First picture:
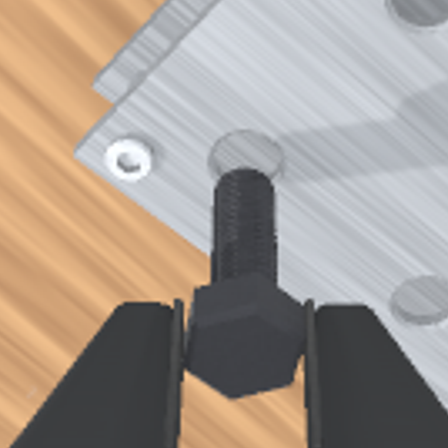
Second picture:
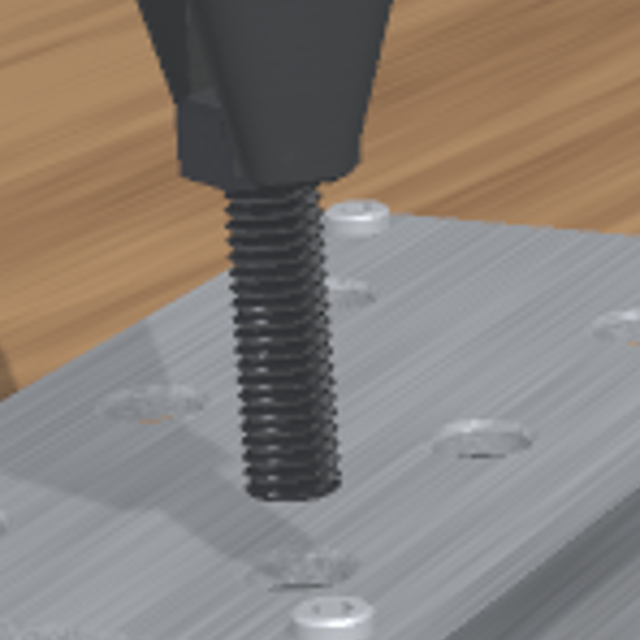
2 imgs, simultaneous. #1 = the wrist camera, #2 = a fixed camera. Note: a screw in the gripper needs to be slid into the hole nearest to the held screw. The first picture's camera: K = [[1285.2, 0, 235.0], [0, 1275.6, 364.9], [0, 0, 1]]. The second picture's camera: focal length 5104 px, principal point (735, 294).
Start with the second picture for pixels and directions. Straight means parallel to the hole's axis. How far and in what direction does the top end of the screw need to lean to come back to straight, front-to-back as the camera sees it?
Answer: 2° toward the camera
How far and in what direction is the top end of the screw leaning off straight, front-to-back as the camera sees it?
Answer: 2° away from the camera
